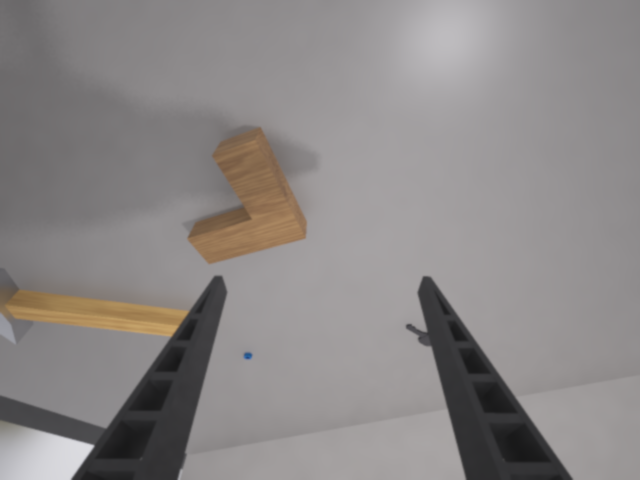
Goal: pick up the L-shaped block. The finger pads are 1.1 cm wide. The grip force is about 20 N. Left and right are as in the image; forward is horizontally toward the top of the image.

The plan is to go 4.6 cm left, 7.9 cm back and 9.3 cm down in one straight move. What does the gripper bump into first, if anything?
The L-shaped block
